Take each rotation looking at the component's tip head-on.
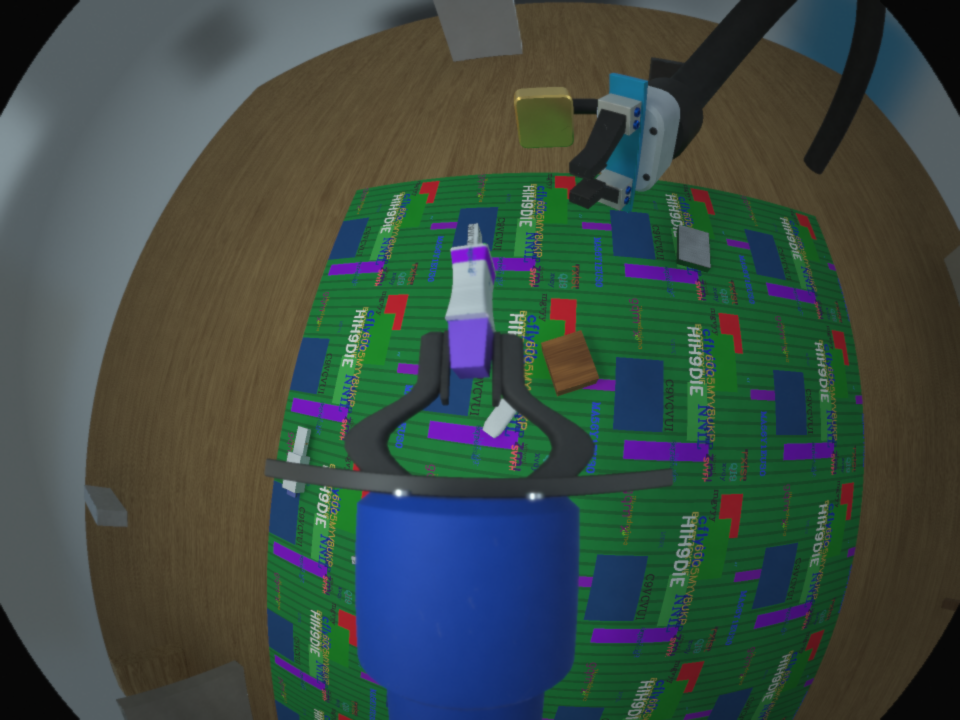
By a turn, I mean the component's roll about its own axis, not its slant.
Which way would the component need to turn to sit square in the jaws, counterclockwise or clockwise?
counterclockwise
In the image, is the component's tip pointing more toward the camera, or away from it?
away
